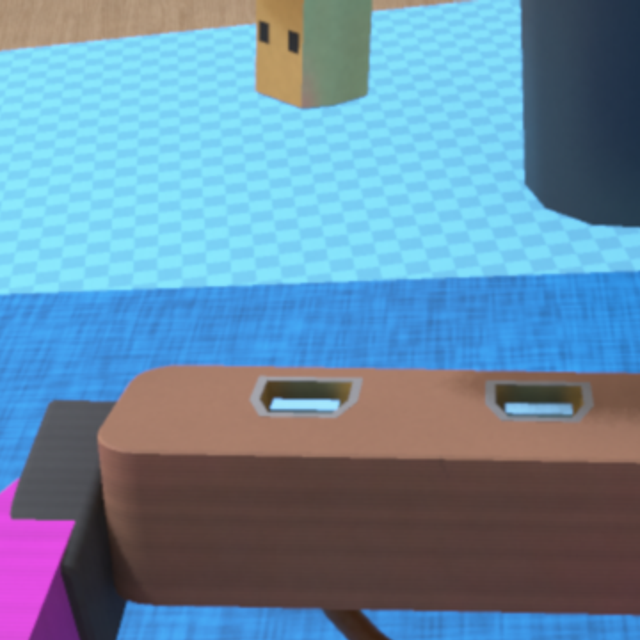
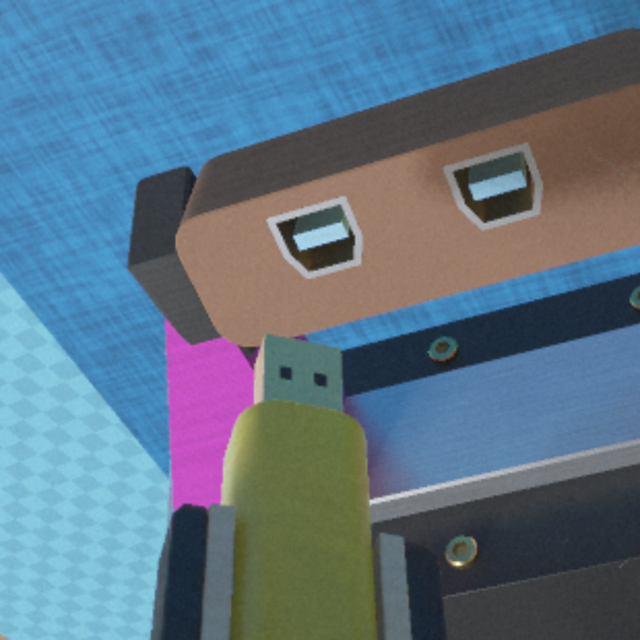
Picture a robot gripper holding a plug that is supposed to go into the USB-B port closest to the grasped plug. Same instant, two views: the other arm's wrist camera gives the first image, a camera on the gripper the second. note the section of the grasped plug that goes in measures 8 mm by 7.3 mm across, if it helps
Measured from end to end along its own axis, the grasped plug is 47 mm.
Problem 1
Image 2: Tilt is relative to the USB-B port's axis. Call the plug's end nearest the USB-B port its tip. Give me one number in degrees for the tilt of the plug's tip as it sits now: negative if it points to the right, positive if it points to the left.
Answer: +7°

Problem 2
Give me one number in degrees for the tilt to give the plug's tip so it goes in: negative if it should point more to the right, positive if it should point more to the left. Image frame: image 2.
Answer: -7°

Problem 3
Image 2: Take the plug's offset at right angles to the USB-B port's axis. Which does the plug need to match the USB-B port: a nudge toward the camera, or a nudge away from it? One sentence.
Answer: It needs a nudge away from the camera.

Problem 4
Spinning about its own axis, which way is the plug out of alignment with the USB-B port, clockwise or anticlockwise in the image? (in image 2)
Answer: It's out clockwise.

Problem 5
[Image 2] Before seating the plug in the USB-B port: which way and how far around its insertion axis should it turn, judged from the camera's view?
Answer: counterclockwise 37°

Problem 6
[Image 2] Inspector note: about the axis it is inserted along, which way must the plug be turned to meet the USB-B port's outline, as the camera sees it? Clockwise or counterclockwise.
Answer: counterclockwise

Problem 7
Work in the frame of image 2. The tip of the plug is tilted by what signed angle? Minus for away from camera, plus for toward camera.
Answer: +4°

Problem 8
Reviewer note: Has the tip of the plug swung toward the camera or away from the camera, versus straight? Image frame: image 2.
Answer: The tip has swung 4° toward the camera.
